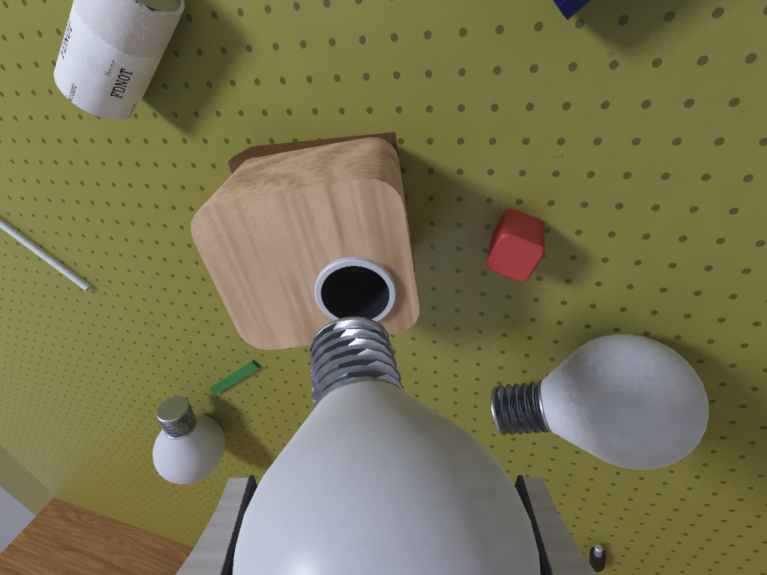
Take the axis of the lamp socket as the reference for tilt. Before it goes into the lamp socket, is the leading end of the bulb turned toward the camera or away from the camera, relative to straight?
toward

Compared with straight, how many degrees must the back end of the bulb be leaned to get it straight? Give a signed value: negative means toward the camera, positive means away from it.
-2°

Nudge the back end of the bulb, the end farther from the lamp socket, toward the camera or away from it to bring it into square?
Toward the camera

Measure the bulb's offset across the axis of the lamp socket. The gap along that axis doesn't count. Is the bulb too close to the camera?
Yes.

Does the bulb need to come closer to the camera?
No.

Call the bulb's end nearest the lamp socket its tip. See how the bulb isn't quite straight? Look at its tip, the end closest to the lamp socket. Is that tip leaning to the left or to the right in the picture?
Left

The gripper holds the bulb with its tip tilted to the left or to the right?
The tip is tilted to the left.

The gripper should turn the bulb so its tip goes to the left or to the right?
So the tip goes to the right.
